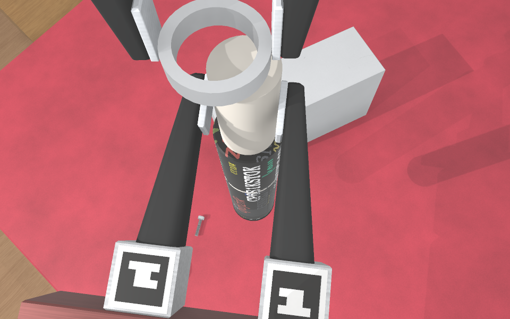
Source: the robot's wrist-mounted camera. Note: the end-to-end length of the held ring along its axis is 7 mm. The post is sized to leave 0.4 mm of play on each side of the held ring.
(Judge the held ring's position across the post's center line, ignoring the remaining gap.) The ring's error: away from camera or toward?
Away from the camera.

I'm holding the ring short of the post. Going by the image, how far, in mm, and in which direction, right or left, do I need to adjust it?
7 mm, right

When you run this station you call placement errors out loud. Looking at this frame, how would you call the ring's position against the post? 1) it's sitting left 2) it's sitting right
1

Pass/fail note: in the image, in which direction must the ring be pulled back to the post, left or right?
Right
